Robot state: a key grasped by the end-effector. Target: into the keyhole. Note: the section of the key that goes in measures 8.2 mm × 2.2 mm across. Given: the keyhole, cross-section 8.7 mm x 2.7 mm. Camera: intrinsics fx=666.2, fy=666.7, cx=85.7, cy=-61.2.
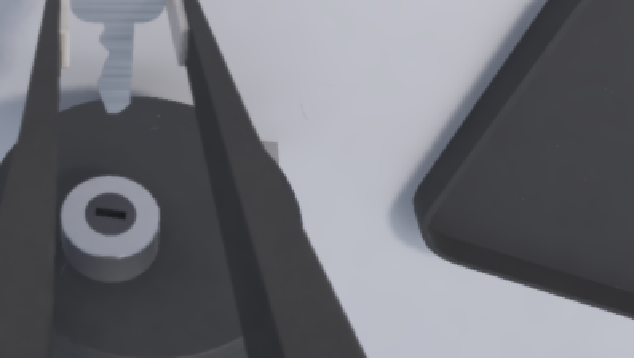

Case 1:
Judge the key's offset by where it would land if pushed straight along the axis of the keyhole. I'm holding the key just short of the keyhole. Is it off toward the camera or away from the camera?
It's off away from the camera.

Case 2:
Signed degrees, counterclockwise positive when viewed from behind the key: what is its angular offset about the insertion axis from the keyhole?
+11

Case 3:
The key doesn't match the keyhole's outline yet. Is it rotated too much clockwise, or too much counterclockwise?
It's rotated too much counterclockwise.

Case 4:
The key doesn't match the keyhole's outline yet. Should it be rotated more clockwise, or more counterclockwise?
It should be rotated more clockwise.
